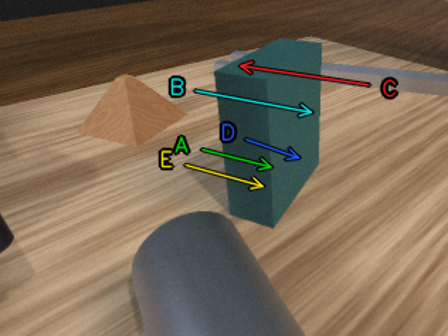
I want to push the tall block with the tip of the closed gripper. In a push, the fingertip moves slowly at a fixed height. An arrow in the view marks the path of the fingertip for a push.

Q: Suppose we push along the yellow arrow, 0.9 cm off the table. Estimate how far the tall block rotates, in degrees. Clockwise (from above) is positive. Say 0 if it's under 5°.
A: -21

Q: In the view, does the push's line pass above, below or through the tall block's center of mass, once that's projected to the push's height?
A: Below it

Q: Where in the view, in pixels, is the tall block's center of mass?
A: (276, 127)

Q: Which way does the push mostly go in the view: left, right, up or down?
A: right

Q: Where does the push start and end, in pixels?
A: From (185, 165) to (262, 186)
